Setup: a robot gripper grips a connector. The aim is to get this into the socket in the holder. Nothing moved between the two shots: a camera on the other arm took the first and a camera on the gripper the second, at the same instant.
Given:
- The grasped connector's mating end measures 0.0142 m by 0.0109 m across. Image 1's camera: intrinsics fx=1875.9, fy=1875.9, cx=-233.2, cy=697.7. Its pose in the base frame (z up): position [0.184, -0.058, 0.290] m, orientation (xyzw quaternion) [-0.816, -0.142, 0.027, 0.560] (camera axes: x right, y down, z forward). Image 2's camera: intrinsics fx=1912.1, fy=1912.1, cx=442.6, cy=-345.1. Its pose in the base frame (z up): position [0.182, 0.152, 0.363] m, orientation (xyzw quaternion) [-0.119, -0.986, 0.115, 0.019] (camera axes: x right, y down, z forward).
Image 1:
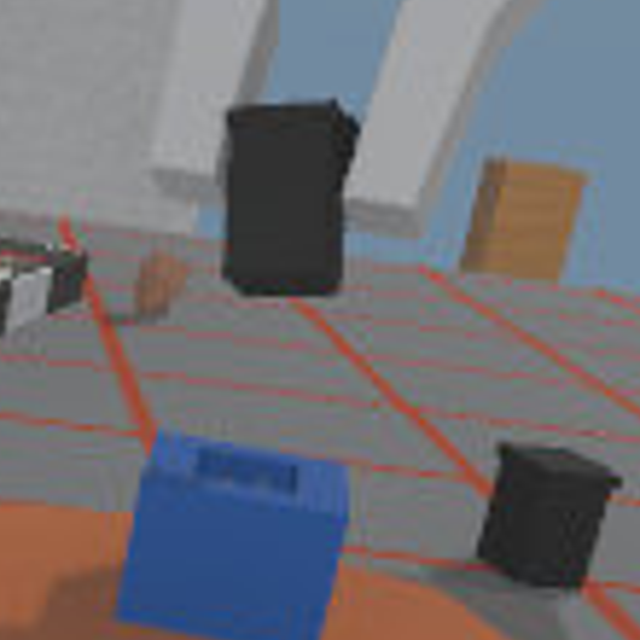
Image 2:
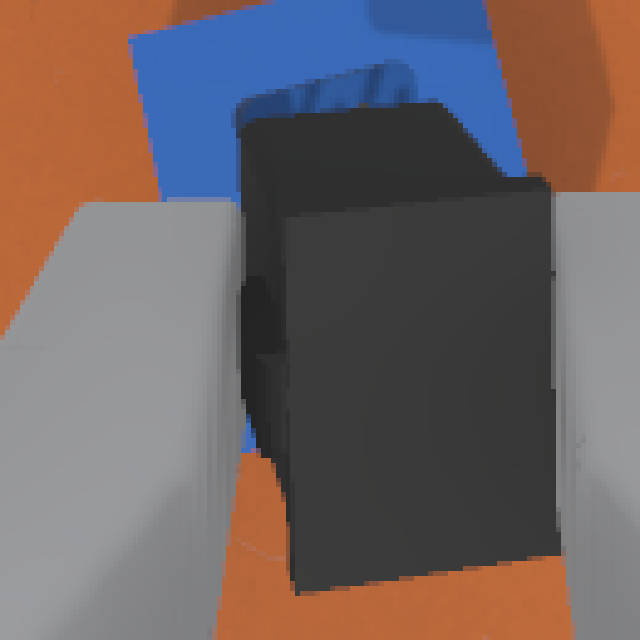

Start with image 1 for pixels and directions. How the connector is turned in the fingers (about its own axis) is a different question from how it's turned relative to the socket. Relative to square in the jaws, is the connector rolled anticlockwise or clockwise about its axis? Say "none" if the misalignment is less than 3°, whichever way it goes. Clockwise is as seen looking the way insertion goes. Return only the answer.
none
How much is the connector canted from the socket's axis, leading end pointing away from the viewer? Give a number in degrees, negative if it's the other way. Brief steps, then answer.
If it were straight, the connector would be seen about 83° from end-on
It's seen about 100° from end-on
Its tail end leans 100 - 83 = 17° away from the viewer, so its leading end points toward the viewer
Answer: -17
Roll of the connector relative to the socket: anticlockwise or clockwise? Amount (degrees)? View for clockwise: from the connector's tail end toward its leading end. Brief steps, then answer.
Across its leading end, its midline runs from (231, 287) to (334, 284)
Matched to the socket, that would run from (231, 285) to (334, 286)
So it's rolled about 10° clockwise
Answer: 10° clockwise
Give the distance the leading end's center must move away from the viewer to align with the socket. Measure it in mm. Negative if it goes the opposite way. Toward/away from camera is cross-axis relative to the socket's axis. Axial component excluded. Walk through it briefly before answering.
Leading end at (282, 285), socket at (247, 470)
Gap along the axis ≈ 20.4 mm
Pushed straight in, it lands at (243, 466)
Its miss has a component of 3.3 px away from the viewer
Scale that way ≈ 1.99 px/mm
Offset = 3.3 / 1.99 = 1.7 mm
Answer: -1.7
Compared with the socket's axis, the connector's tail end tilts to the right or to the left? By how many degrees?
9° left
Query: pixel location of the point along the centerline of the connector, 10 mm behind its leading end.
(287, 193)
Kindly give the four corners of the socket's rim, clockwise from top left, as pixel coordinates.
(200, 447), (299, 465), (299, 495), (193, 476)
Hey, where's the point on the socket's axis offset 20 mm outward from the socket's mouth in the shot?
(286, 292)
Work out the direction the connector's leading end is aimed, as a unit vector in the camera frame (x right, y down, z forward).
[-0.05, 1.00, 0.05]
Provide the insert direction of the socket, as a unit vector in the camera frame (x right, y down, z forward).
[-0.12, 0.92, 0.37]
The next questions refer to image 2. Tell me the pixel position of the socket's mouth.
(347, 198)
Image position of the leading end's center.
(349, 247)
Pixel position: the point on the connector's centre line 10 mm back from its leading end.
(389, 321)
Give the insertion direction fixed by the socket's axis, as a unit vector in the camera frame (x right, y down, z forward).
[-0.01, 0.23, 0.97]
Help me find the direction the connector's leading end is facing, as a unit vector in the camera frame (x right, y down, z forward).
[-0.23, -0.03, 0.97]
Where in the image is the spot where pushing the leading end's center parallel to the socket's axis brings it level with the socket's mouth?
(362, 224)
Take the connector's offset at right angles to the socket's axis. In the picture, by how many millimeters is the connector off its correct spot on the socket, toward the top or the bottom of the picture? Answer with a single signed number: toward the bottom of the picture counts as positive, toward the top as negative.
+1.5 mm
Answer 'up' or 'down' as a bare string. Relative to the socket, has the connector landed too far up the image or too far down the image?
down
